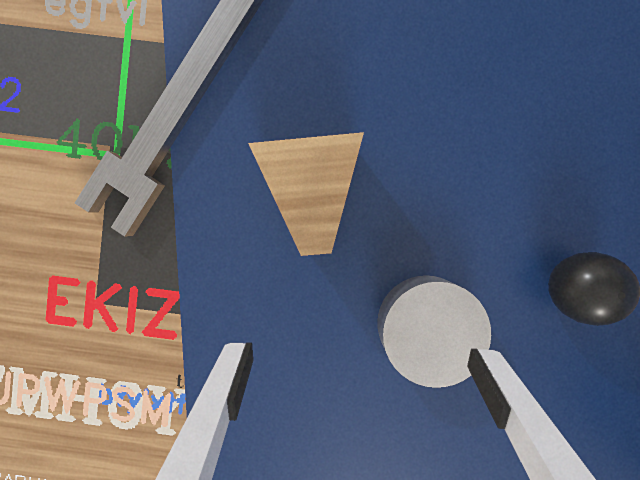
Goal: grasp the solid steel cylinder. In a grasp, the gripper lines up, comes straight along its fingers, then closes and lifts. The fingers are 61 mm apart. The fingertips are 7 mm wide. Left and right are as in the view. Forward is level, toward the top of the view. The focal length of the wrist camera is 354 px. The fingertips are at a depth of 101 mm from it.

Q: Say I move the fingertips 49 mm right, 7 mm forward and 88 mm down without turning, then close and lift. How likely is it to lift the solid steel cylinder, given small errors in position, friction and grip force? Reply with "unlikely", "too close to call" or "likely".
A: unlikely
